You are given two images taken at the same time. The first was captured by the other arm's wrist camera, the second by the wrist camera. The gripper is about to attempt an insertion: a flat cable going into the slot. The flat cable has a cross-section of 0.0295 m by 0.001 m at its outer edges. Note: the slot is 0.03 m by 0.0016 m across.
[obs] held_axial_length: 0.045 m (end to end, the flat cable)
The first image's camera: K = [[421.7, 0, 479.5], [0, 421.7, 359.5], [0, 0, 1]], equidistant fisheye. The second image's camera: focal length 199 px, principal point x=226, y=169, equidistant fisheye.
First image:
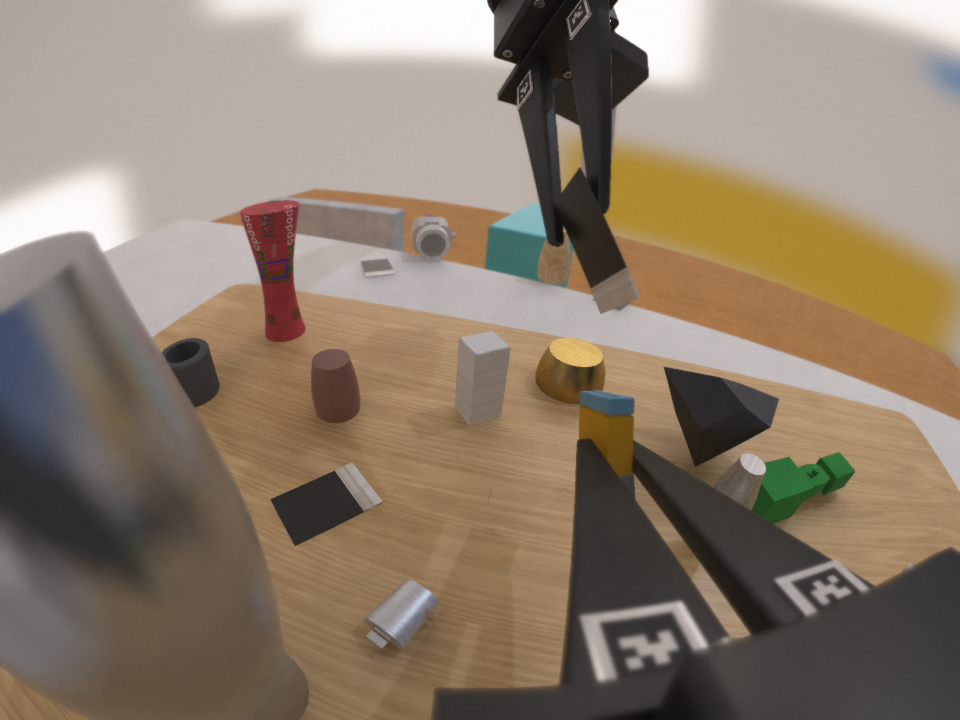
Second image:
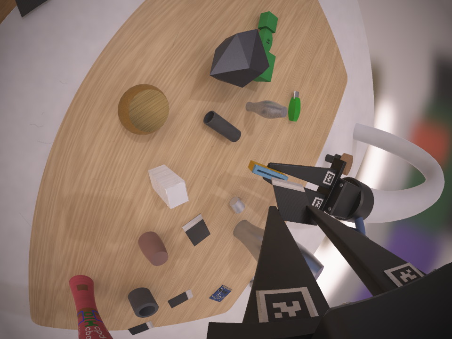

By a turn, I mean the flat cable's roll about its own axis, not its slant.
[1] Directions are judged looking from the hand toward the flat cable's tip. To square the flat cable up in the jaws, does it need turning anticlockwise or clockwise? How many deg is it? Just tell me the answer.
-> 15° anticlockwise
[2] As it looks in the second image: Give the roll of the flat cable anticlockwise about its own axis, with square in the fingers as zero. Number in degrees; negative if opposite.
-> -15
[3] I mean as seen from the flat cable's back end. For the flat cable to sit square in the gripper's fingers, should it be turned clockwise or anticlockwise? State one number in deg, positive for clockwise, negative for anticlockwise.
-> -15
